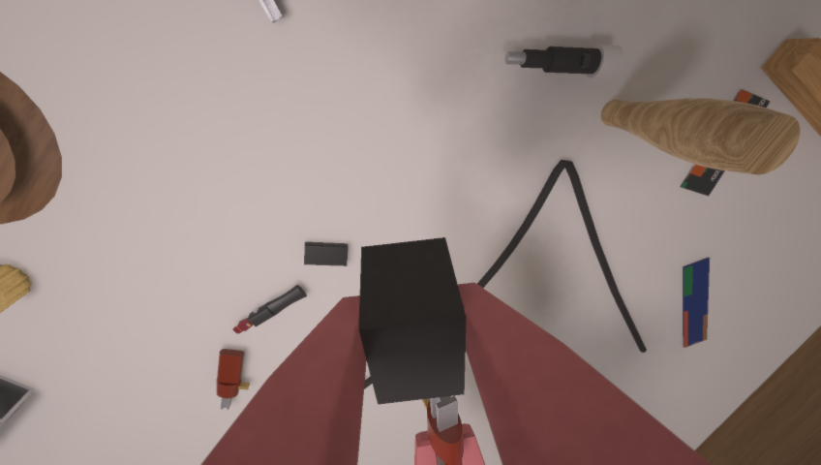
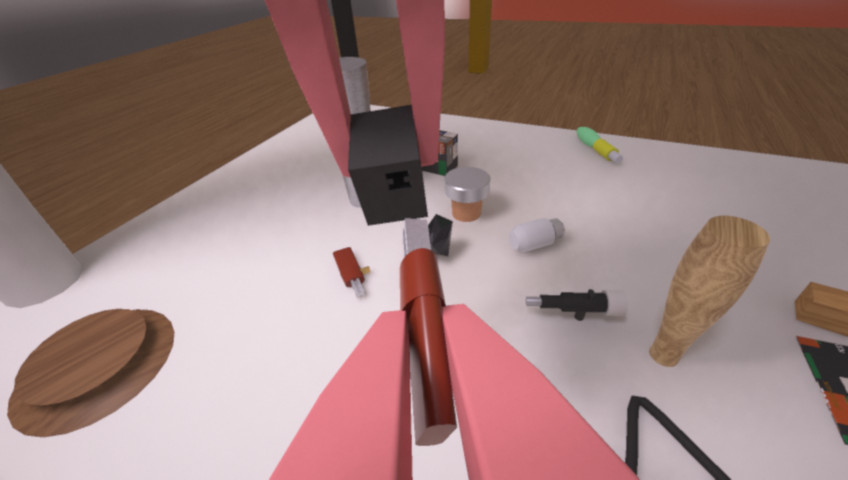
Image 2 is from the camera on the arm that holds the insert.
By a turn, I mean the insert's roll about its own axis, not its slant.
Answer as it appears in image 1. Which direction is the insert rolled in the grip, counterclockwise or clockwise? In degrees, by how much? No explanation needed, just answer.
Counterclockwise, 13°
